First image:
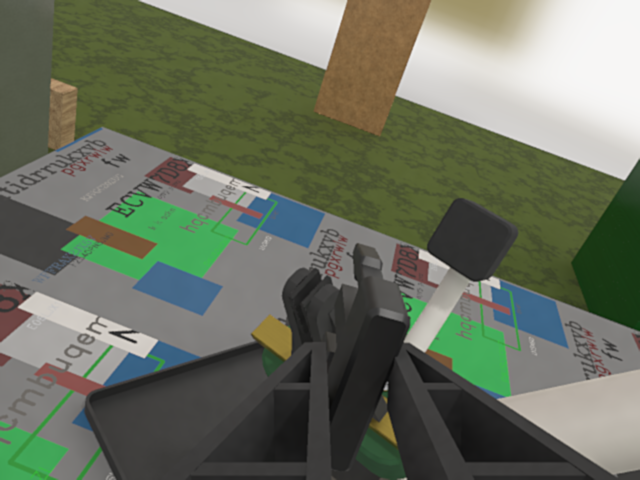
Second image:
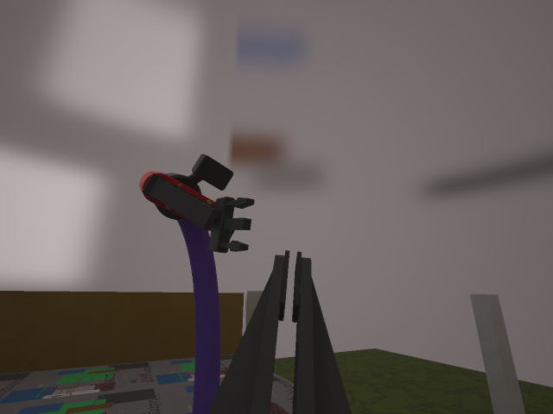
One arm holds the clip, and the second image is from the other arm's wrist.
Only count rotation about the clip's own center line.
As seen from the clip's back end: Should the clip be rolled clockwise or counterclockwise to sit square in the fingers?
counterclockwise

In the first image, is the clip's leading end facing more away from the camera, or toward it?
away

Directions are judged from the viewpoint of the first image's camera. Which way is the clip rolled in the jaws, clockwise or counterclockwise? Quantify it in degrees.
clockwise, 17°

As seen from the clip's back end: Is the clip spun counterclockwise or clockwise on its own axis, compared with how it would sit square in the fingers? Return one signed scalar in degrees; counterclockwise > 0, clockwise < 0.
-17
